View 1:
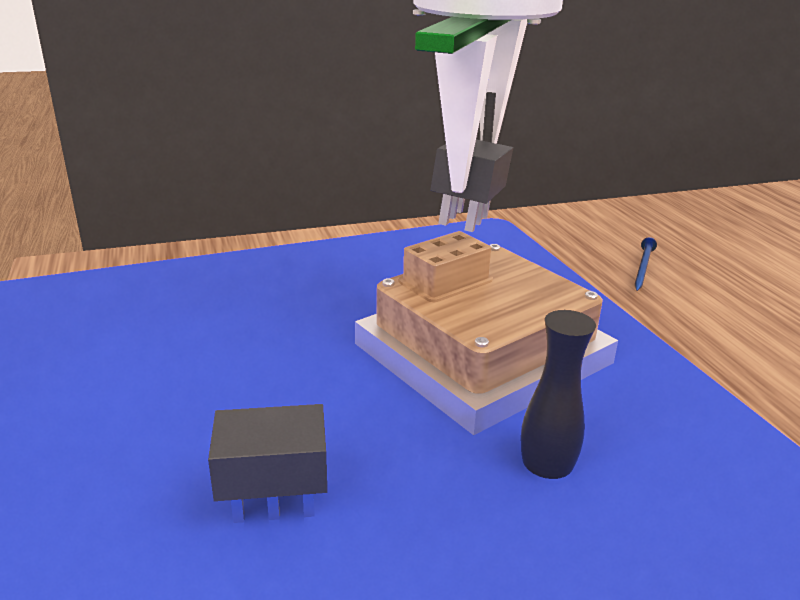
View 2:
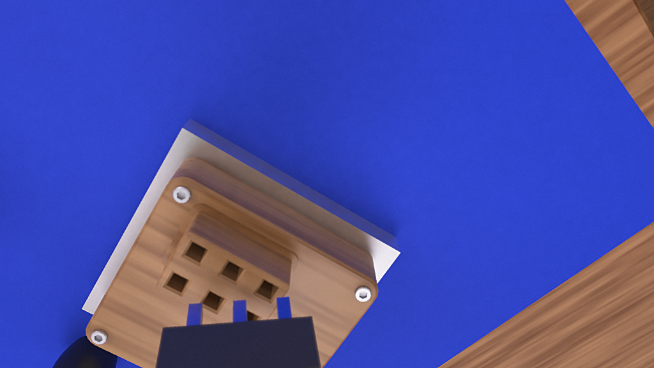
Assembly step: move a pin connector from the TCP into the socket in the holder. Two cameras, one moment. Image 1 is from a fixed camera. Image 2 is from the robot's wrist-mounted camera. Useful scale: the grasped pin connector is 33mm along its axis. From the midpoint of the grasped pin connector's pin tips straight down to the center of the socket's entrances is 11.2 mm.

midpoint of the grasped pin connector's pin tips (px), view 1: (463, 220)
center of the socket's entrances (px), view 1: (447, 247)
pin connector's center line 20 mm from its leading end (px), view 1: (471, 177)
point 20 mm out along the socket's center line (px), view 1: (450, 205)
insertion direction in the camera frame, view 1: [-0.02, 0.88, 0.48]
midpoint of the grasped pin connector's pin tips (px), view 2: (241, 322)
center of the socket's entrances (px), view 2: (222, 287)
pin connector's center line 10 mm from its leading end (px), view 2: (241, 346)
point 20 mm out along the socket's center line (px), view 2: (210, 327)
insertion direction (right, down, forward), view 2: [0.00, -0.36, 0.93]
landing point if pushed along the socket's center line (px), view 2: (245, 300)
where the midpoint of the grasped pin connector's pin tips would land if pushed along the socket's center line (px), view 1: (461, 243)
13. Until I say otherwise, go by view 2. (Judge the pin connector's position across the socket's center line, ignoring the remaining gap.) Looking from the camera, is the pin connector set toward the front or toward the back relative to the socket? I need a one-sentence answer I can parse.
It is set toward the back.
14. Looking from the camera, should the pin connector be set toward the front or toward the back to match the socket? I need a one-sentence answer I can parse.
It should be set toward the front.
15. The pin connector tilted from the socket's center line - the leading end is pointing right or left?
left
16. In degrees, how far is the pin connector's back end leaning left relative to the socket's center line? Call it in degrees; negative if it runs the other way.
-8
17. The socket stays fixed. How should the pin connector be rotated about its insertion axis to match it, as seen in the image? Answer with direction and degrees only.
clockwise 32 degrees
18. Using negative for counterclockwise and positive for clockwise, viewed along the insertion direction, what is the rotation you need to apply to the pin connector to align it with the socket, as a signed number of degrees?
+32°
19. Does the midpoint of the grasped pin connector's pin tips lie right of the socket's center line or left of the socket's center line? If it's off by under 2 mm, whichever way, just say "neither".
right
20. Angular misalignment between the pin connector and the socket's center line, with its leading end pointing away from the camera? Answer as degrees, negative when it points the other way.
-2
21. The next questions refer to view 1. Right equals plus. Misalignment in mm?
6 mm
